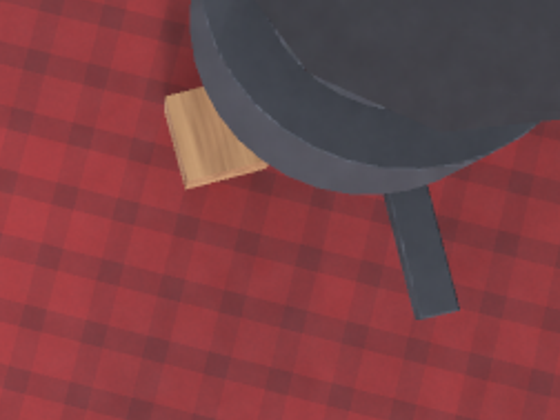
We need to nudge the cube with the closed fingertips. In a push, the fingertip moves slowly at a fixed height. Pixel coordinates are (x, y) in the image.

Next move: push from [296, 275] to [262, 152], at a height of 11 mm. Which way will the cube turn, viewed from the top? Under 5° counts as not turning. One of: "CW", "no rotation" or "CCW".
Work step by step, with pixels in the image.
In the image, it goes mostly up.
The center of mass is at [216, 133].
The push's line passes right of the center of mass.
Pushing up, right of the center of mass, turns it counterclockwise.
Answer: CCW
